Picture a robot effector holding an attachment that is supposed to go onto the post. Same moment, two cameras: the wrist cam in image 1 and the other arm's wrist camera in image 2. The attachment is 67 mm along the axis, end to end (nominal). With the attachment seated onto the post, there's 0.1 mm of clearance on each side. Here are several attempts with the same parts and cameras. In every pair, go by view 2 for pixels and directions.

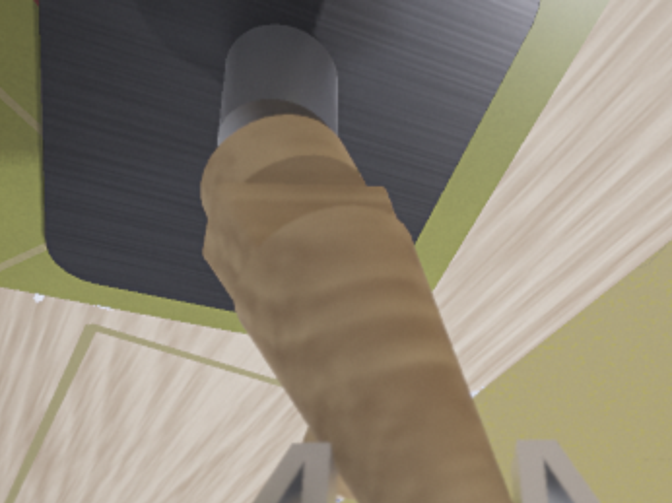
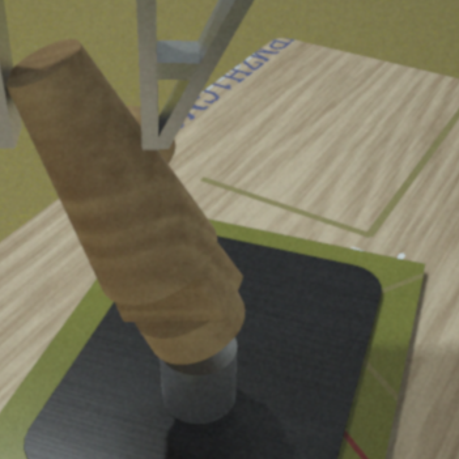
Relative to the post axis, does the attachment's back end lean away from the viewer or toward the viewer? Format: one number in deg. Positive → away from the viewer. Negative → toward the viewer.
0

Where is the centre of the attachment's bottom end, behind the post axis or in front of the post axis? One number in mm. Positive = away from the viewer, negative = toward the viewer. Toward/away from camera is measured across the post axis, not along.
0.0

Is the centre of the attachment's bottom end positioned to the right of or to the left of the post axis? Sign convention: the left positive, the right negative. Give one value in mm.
-0.1

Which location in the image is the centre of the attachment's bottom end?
(197, 324)

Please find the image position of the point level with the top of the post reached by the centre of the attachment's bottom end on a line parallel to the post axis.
(198, 345)

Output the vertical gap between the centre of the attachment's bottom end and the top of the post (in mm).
6.9 mm

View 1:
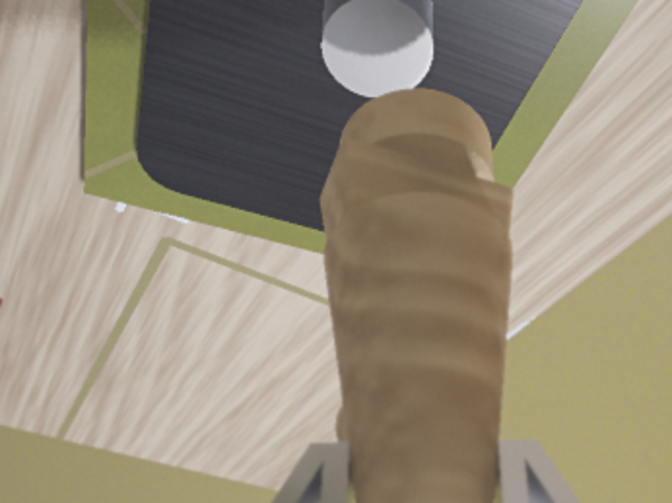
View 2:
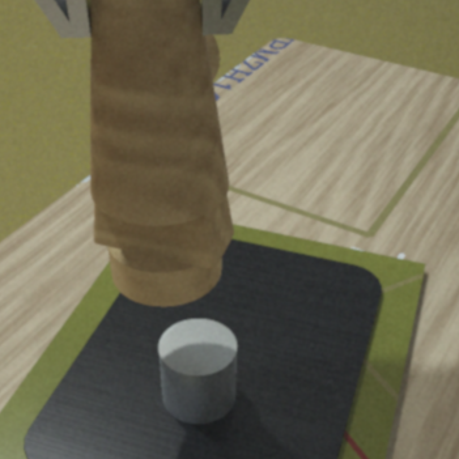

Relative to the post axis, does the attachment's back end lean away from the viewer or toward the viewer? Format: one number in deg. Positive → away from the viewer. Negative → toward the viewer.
0

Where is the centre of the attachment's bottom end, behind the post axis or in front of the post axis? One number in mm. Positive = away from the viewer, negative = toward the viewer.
+0.5

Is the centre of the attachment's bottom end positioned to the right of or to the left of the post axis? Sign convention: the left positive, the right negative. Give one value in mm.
+6.0

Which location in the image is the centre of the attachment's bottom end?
(166, 270)

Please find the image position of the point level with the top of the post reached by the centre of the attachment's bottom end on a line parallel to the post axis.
(171, 345)

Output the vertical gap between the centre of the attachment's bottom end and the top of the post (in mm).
23.0 mm

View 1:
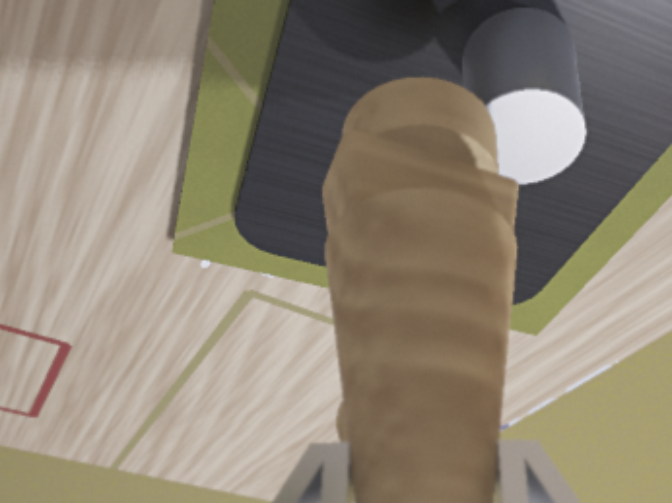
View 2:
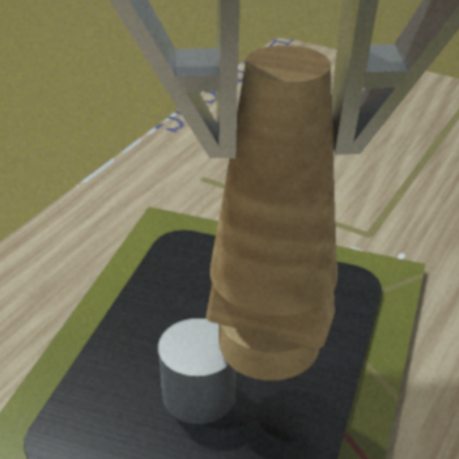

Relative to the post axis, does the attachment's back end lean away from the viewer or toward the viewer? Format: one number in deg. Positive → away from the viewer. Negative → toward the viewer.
0

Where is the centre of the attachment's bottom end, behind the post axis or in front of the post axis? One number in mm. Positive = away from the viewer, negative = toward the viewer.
-0.8

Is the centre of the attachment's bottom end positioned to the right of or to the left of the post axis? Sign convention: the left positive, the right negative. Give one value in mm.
-16.3

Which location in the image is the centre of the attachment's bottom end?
(268, 342)

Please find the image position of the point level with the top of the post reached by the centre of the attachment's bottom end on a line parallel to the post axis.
(268, 350)

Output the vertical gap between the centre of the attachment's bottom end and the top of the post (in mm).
2.4 mm
